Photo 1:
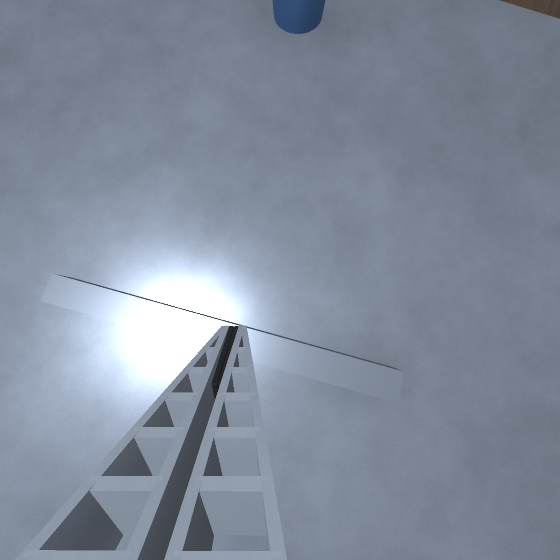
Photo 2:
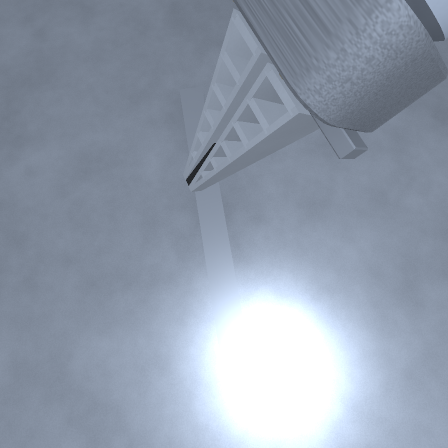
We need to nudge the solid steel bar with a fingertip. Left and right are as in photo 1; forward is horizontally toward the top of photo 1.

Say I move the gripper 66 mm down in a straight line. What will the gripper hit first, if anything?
The solid steel bar
